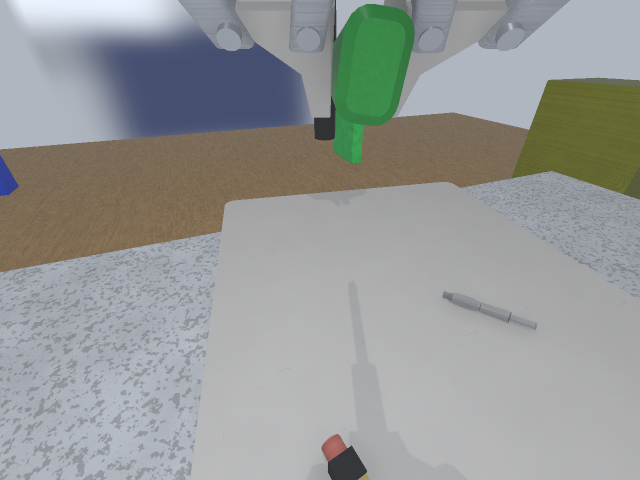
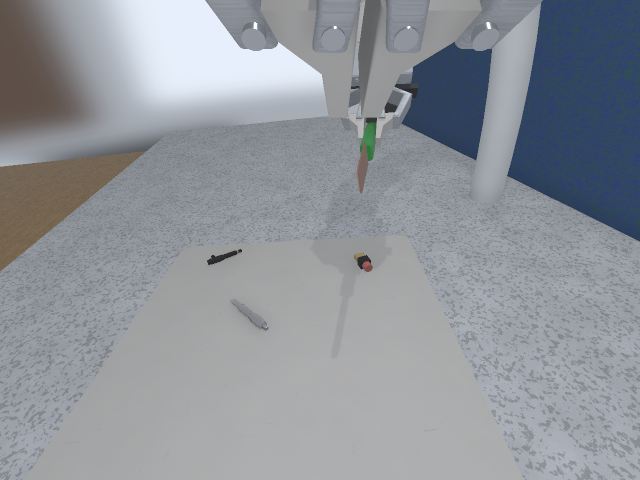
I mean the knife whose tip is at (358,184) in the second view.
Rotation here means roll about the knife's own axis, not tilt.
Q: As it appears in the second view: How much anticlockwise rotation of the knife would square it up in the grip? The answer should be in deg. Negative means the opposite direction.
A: -7

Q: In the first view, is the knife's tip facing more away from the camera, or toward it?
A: away
